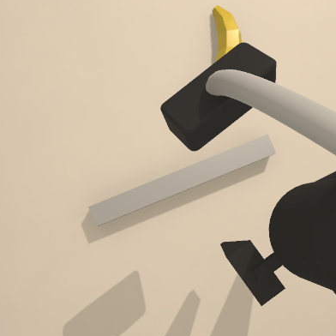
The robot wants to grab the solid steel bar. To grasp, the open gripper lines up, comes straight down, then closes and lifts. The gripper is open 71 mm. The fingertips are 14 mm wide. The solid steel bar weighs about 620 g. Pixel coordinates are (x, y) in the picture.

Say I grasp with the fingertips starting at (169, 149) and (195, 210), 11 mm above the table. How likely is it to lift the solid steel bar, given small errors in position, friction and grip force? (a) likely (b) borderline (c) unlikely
a
